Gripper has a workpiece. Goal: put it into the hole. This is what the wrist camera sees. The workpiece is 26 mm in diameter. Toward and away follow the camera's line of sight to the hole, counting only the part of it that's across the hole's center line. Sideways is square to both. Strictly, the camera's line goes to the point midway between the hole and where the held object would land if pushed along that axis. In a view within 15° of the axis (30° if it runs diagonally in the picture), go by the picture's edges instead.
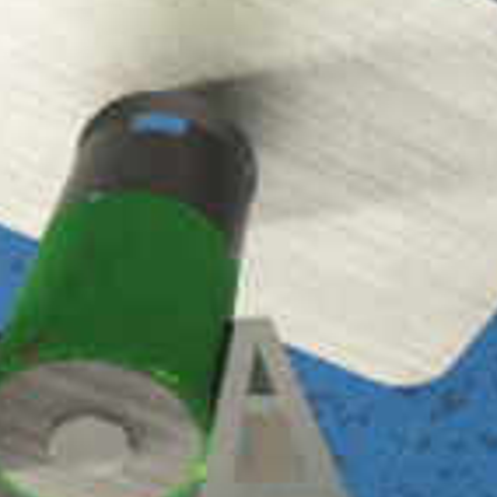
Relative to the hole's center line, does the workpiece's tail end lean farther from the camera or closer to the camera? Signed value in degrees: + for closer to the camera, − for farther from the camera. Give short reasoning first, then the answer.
If it were straight, the workpiece would be seen about 34° from end-on
It's seen about 34° from end-on
Its tail end leans 34 - 34 = 0°
Answer: 0
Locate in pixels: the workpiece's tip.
(162, 191)
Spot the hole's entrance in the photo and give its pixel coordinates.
(167, 170)
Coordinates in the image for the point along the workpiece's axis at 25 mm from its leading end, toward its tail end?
(132, 296)
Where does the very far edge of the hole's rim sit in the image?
(148, 239)
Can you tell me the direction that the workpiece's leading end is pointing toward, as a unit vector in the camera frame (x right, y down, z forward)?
[-0.05, -0.57, 0.82]
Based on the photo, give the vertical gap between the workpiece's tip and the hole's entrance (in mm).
6.1
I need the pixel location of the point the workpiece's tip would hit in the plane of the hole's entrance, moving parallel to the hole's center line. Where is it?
(168, 169)
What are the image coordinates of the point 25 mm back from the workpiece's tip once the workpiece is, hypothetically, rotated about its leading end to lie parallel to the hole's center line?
(132, 296)
